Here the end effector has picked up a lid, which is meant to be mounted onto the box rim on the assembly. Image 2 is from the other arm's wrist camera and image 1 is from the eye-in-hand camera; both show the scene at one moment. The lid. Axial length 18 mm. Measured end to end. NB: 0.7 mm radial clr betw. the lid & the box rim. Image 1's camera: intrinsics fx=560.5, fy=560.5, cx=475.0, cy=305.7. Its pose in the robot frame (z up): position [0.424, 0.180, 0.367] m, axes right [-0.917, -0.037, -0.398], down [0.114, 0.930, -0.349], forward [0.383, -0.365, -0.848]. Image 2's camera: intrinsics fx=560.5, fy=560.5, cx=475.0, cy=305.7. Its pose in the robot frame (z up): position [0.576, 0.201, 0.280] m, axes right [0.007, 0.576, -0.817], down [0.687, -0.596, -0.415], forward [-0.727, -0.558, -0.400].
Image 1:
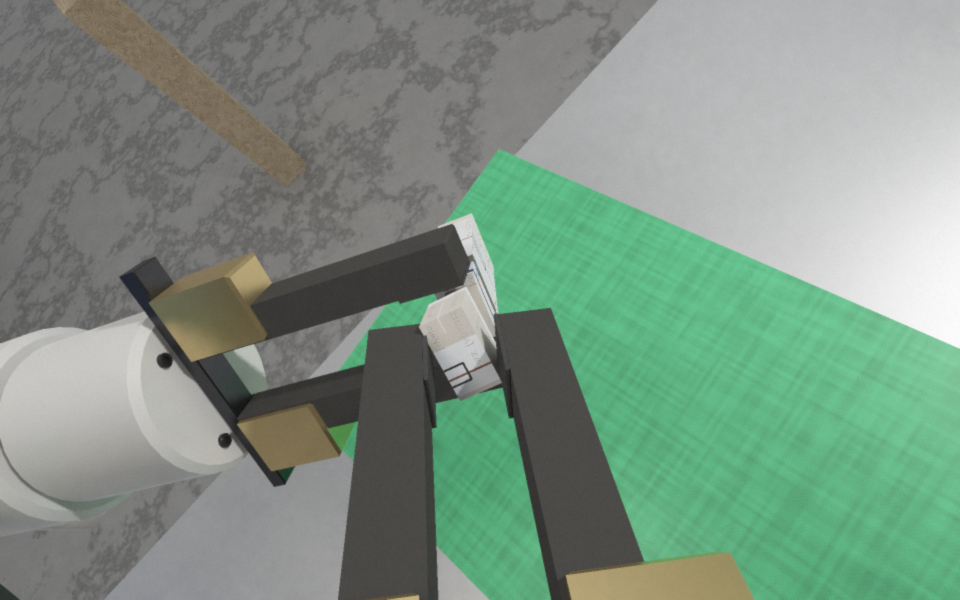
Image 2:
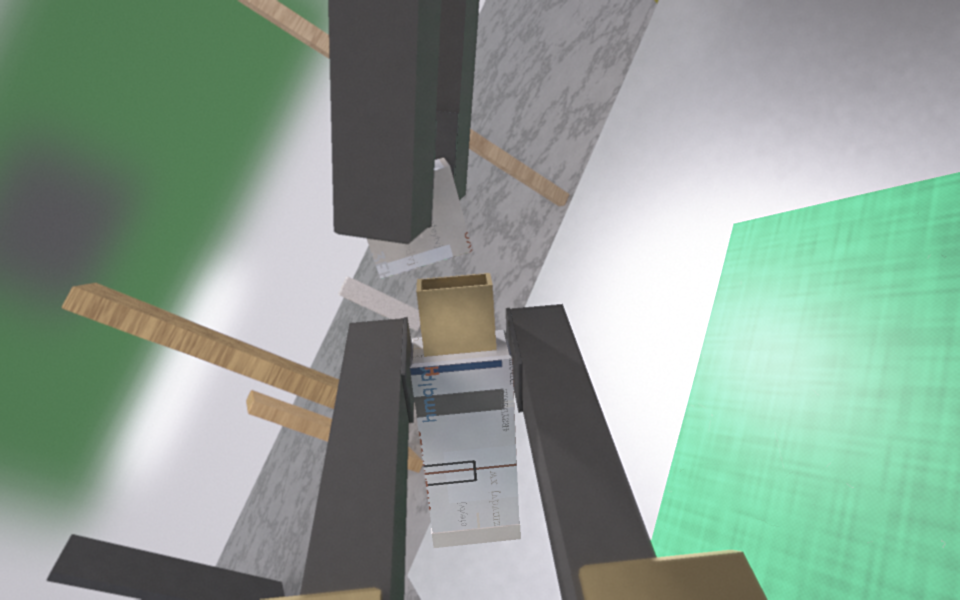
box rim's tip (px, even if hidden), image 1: (466, 339)
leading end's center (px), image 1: (465, 329)
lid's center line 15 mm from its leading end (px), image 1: (461, 350)
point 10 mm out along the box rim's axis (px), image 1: (466, 359)
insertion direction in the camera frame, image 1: [-0.02, -0.44, 0.90]
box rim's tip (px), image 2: (454, 281)
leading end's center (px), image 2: (425, 257)
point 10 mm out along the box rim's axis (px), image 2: (450, 237)
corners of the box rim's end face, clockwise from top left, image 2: (416, 279), (489, 272), (492, 284), (416, 291)
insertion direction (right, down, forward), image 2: [0.07, 0.90, 0.43]
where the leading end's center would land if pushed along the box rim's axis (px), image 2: (427, 280)
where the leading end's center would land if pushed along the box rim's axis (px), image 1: (465, 319)
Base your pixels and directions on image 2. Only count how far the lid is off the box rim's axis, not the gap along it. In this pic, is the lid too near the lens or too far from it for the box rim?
Too far
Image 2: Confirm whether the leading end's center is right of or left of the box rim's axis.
left
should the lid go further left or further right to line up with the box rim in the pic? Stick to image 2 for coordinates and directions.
further right
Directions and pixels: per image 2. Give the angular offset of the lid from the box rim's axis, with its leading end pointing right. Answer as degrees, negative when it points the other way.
11
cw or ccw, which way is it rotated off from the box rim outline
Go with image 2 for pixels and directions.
ccw
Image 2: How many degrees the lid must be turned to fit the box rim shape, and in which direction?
6° clockwise
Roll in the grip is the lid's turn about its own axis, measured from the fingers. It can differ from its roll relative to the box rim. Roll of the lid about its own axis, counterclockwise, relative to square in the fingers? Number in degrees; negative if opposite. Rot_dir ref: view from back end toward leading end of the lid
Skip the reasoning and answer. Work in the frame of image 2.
21
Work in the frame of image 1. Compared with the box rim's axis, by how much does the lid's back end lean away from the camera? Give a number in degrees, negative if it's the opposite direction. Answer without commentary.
-10
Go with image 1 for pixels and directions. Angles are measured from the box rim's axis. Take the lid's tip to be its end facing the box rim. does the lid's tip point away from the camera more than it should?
yes
